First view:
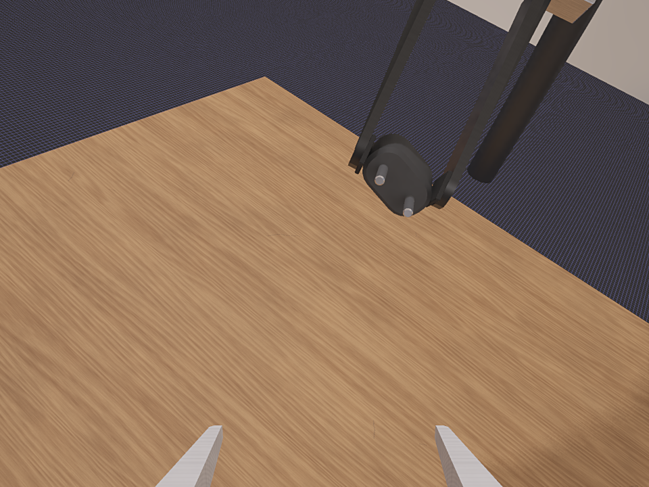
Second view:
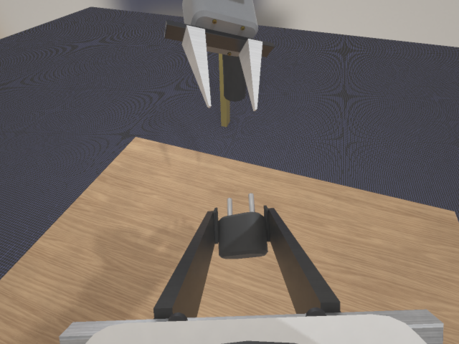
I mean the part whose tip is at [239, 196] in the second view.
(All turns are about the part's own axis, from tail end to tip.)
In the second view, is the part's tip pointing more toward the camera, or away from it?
Away
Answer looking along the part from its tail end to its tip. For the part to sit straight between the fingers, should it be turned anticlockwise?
No
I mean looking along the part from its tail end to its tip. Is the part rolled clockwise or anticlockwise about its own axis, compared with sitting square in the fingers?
Anticlockwise
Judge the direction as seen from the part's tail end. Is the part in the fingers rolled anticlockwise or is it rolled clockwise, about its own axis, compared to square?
Anticlockwise
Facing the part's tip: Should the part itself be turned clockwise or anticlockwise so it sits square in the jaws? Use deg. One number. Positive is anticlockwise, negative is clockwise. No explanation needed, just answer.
24
